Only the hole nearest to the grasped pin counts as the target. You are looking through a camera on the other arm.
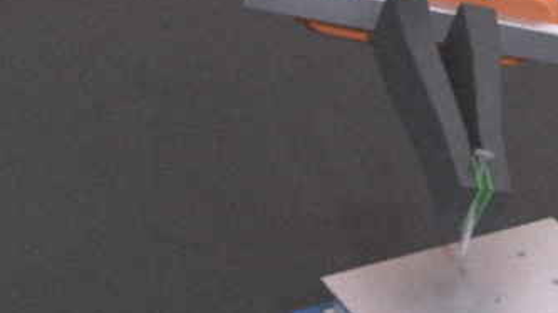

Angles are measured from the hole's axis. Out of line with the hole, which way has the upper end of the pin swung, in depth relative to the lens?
Away from the lens

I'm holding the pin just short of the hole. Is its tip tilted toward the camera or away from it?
Toward the camera.

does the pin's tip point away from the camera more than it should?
no

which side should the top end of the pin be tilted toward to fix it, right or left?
left

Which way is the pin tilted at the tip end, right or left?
Left

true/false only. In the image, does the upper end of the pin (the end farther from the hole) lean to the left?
false
